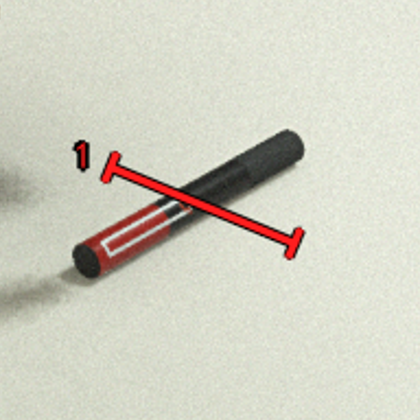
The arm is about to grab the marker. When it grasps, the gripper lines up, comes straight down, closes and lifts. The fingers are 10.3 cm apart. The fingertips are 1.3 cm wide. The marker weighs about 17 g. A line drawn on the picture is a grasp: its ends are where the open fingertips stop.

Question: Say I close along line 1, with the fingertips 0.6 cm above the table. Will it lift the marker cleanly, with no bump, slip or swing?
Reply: Yes
